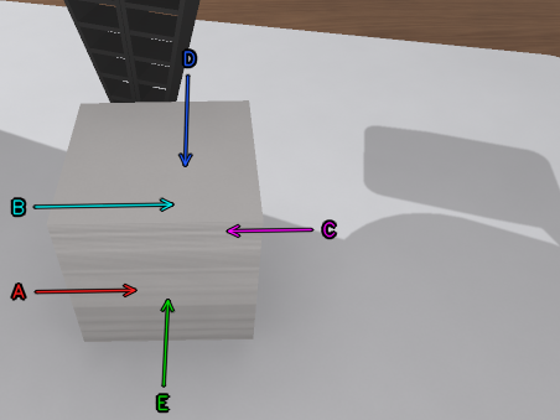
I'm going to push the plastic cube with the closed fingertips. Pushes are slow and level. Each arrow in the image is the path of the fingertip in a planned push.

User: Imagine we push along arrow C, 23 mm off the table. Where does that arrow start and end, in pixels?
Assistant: From (311, 229) to (228, 231)

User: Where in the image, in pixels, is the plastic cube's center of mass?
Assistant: (166, 221)

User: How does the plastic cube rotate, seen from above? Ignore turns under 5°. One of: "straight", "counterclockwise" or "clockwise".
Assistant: straight
